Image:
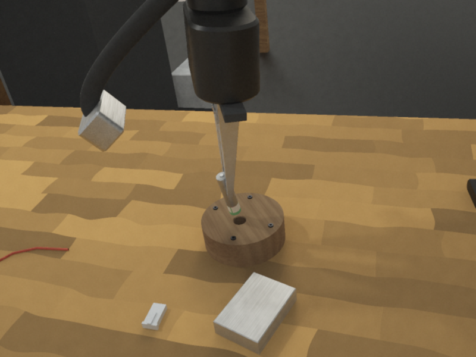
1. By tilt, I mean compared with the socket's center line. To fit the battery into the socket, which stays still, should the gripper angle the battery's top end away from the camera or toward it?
Angle the top end 9 degrees away from the camera.
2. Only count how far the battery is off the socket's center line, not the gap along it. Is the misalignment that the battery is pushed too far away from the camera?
Yes
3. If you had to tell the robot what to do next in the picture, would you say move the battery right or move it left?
I'd say move it right.
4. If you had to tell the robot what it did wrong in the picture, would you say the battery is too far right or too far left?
I'd say it's too far left.
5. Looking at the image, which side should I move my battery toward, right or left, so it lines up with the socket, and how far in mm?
Right, 2.4 mm
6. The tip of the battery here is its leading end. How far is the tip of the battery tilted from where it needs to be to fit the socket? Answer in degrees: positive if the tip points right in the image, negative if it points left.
+9°
